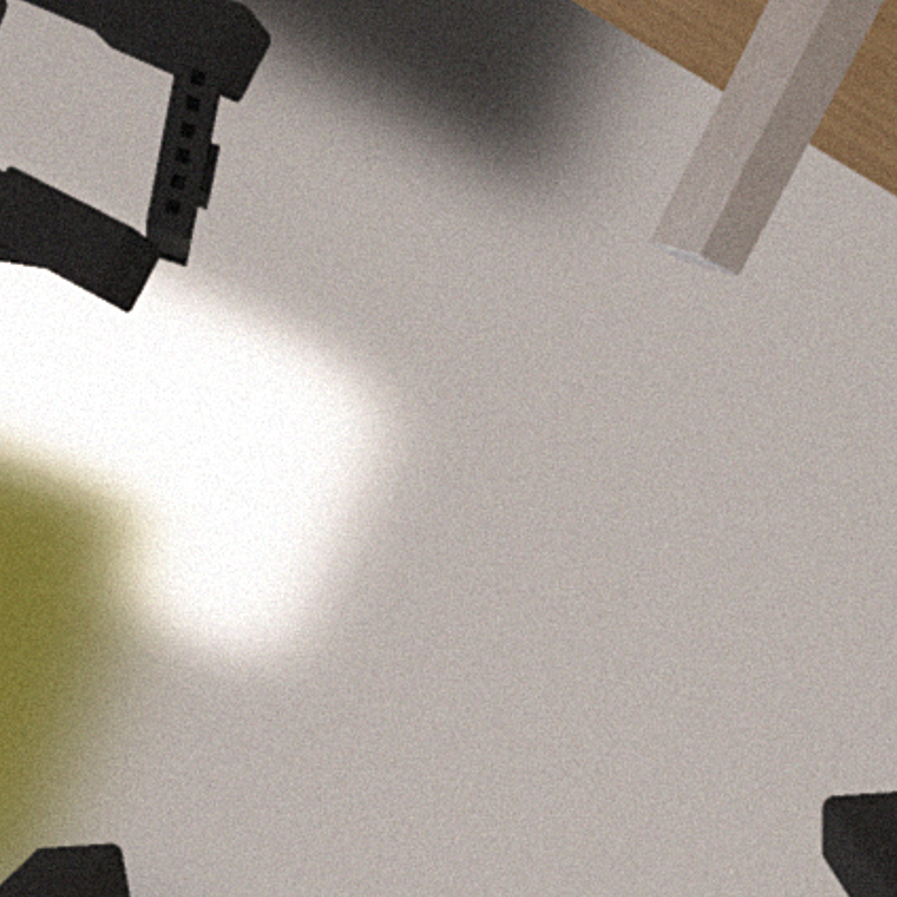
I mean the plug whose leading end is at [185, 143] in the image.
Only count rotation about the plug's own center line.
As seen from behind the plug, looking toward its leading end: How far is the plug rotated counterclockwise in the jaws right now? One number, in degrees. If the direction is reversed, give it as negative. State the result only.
-15.9

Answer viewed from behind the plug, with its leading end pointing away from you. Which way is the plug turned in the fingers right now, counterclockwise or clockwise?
Clockwise

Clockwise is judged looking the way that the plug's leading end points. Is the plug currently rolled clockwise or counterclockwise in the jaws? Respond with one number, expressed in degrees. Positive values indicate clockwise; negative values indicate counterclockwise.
15.9

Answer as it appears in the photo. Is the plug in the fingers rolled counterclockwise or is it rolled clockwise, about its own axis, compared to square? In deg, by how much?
Counterclockwise, 15.9 degrees
